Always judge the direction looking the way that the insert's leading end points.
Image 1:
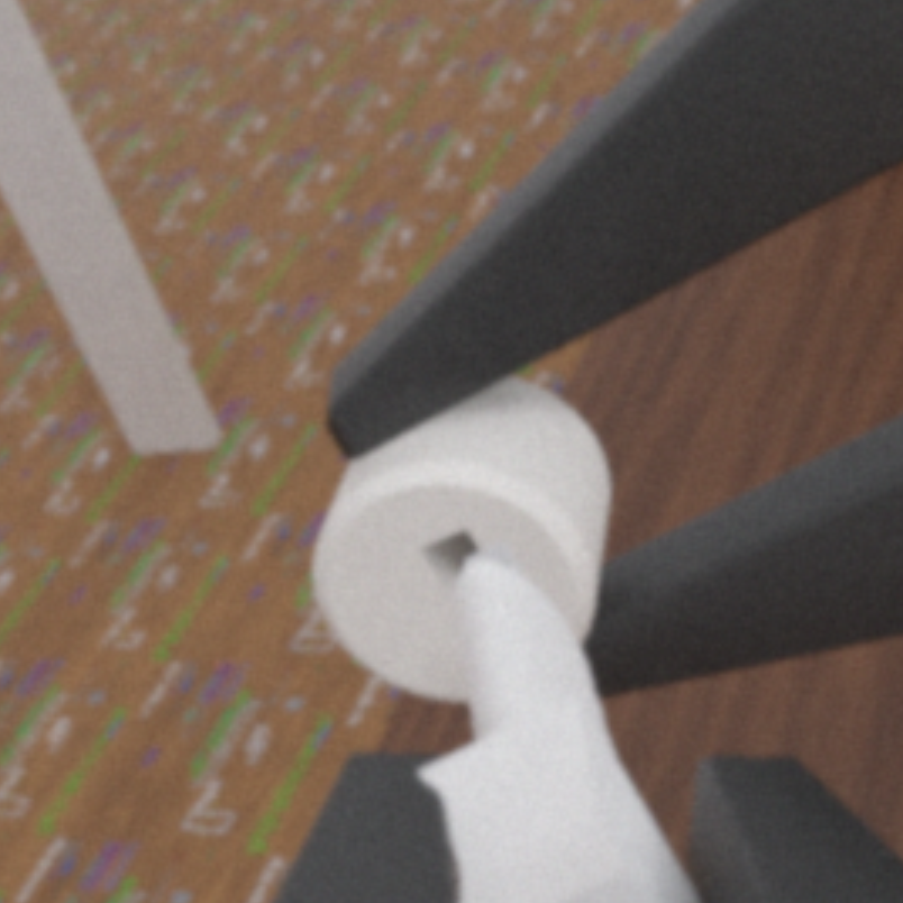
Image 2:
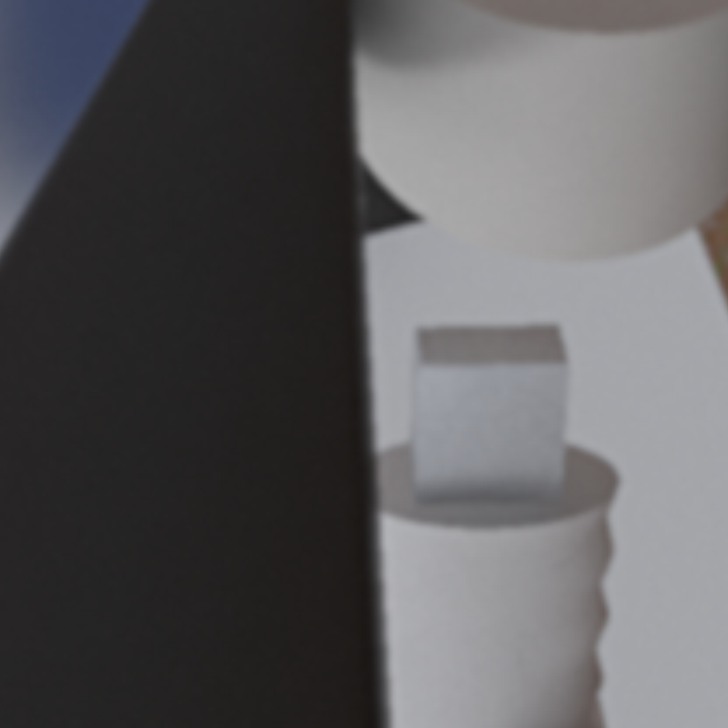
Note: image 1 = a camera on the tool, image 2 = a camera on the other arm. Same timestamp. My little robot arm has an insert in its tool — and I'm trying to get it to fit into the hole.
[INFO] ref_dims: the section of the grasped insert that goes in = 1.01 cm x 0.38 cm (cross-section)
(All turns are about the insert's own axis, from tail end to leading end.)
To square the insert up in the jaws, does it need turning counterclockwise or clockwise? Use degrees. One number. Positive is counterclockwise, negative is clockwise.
-31
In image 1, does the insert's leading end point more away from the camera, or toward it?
away
